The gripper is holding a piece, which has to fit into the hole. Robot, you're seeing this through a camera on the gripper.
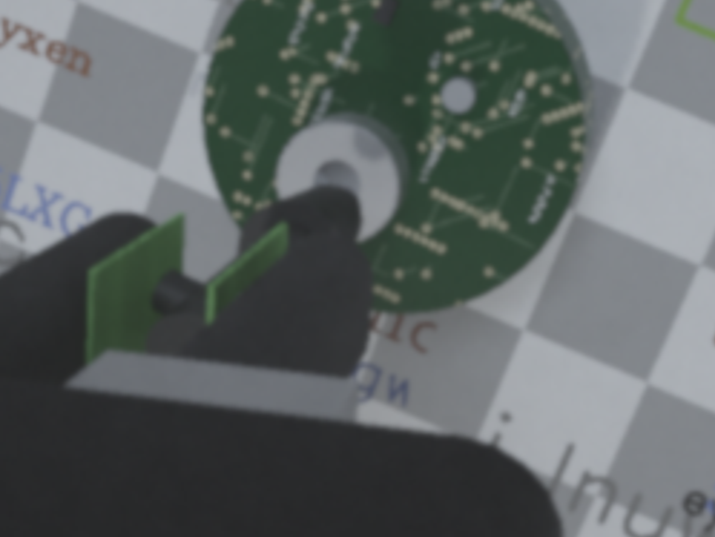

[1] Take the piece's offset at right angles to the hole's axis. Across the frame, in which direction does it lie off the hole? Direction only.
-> right

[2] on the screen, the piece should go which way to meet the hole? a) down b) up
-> b

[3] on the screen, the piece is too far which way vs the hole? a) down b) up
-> a
